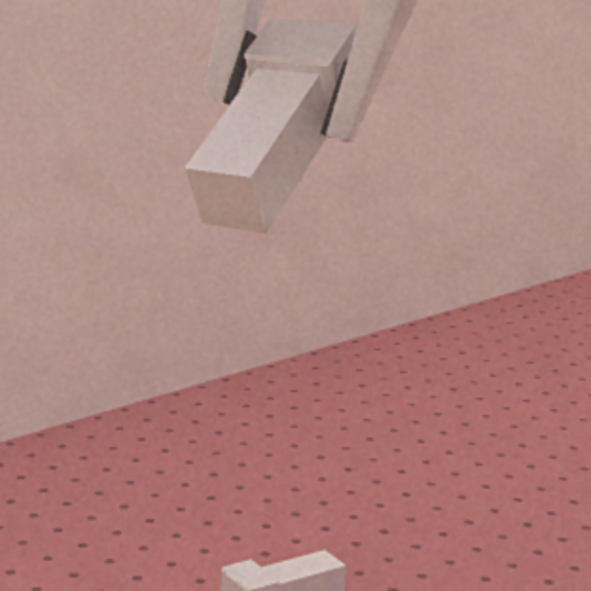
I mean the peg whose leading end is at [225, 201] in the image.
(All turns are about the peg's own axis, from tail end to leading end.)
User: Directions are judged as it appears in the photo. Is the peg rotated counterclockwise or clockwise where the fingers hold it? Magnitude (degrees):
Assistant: counterclockwise, 13°
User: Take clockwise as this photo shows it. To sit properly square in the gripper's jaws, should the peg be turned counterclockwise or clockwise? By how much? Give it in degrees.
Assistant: clockwise, 13°
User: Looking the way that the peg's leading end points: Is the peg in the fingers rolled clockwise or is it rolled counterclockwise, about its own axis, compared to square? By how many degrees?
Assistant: clockwise, 13°
